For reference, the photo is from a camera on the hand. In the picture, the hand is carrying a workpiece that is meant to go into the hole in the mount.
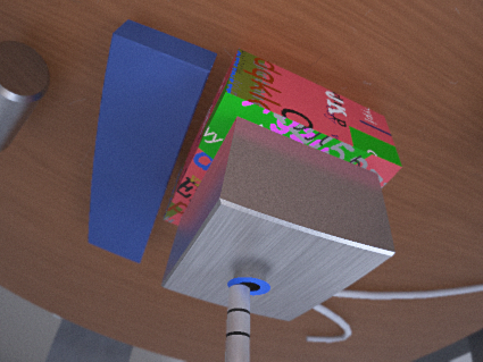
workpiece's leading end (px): x=239, y=287
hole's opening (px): x=248, y=286
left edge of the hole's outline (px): x=237, y=285
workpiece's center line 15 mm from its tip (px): x=238, y=331
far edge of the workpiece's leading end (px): x=239, y=290
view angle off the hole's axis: 64.7°
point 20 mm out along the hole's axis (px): x=241, y=347
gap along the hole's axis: 0 mm
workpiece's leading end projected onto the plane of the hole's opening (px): x=239, y=286

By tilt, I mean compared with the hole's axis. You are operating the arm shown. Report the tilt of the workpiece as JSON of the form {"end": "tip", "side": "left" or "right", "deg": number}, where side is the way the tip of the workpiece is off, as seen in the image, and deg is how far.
{"end": "tip", "side": "left", "deg": 5.1}

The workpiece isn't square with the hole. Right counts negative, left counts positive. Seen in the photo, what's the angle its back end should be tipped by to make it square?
5.1°

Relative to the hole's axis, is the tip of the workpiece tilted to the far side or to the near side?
far side

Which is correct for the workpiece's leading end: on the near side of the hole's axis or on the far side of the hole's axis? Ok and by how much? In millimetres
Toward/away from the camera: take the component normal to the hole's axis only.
0 mm
